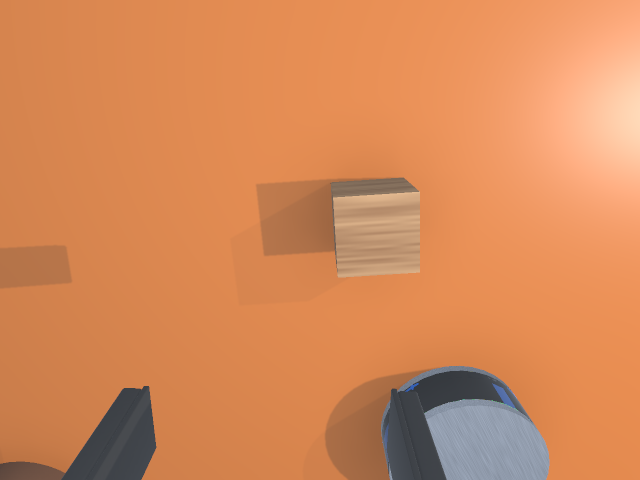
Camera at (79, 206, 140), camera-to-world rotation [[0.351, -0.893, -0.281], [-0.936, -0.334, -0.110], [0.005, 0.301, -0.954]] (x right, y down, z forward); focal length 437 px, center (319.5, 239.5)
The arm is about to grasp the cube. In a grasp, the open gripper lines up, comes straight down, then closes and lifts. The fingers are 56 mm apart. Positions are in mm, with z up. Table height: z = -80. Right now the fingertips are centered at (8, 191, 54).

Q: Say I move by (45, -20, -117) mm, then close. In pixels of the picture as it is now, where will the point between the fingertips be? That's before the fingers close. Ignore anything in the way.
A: (368, 184)

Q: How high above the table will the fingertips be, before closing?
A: 17 mm

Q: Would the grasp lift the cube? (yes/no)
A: yes

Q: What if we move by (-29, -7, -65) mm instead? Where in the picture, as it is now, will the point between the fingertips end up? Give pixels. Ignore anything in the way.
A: (281, 367)

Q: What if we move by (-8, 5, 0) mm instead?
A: (242, 438)

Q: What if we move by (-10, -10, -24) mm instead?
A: (300, 399)

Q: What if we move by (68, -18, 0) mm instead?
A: (464, 178)

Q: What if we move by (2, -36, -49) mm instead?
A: (382, 348)

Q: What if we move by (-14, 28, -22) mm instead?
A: (171, 374)

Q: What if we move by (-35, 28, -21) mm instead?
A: (153, 433)
